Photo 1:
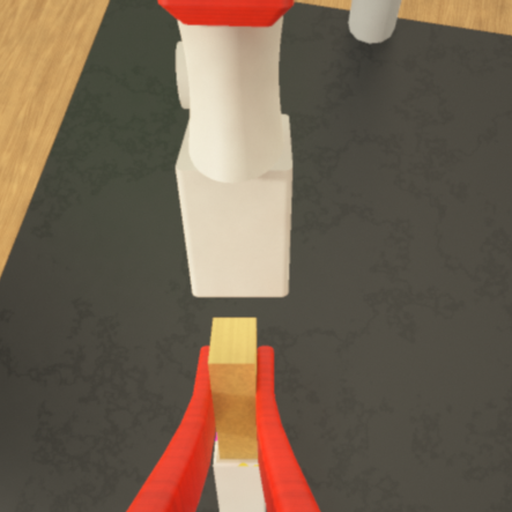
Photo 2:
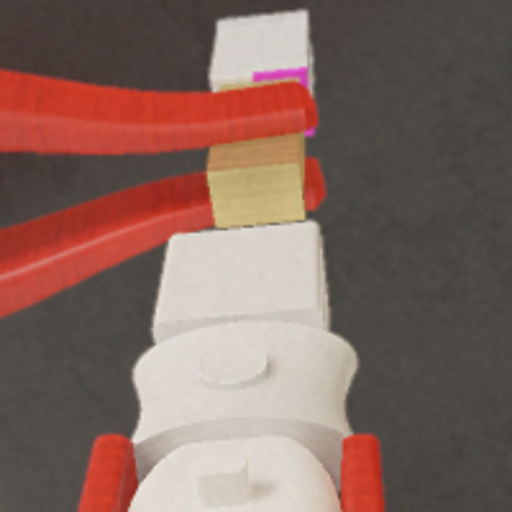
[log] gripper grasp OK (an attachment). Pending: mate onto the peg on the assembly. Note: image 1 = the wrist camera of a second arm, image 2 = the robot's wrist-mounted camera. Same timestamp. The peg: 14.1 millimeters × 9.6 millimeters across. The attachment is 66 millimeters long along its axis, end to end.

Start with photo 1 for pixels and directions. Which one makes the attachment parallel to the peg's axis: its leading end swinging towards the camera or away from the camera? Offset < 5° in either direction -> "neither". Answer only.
neither
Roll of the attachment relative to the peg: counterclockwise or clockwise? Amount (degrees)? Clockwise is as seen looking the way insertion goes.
0°
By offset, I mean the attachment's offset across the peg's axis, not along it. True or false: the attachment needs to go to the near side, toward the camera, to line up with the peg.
False
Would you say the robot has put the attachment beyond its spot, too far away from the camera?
No
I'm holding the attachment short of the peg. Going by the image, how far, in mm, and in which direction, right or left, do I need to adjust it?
2.7 mm, left
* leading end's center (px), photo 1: (242,262)
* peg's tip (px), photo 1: (233,339)
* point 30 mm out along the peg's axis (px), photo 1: (224,214)
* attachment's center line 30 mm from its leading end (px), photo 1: (234,88)
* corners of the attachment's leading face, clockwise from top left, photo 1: (203,231), (285,231), (288,298), (192,298)
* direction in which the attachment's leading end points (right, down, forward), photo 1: [0.00, 0.71, 0.70]
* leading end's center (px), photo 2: (251,278)
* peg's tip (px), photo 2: (256,196)
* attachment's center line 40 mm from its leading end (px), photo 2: (239,457)
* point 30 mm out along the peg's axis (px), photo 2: (249,297)
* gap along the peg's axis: 20.3 mm
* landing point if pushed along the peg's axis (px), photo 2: (255,212)
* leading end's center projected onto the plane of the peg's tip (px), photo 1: (245,341)
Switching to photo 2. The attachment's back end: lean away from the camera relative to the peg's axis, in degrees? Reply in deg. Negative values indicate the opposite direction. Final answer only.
0
